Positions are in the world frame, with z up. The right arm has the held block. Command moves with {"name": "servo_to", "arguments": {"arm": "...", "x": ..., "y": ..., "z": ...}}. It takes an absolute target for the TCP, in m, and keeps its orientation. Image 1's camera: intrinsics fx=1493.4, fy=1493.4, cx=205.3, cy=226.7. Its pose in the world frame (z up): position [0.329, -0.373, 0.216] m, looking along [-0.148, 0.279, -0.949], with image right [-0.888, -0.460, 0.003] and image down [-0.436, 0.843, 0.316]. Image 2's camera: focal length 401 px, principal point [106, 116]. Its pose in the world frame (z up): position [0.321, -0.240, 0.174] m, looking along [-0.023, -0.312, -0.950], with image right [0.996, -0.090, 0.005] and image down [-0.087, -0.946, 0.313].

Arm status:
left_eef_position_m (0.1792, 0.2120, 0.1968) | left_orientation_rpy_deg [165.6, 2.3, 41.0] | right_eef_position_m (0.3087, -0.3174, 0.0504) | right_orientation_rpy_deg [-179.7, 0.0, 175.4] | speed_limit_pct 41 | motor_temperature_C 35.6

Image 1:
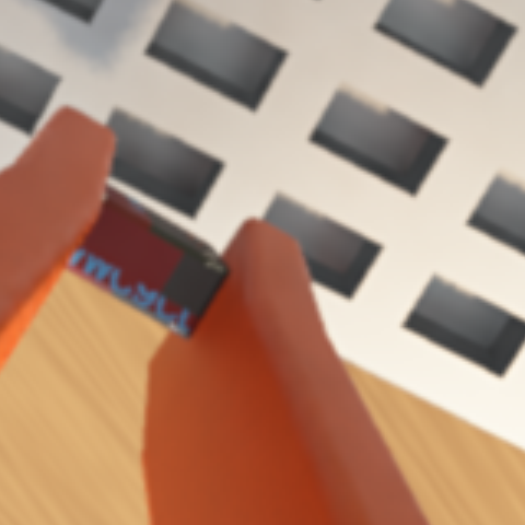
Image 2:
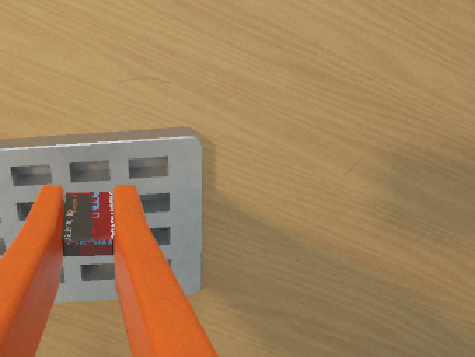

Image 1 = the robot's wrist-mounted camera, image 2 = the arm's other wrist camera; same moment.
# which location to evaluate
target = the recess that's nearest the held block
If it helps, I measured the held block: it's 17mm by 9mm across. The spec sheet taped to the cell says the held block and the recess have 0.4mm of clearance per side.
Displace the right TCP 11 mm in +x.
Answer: {"name": "servo_to", "arguments": {"arm": "right", "x": 0.3197, "y": -0.3174, "z": 0.0504}}
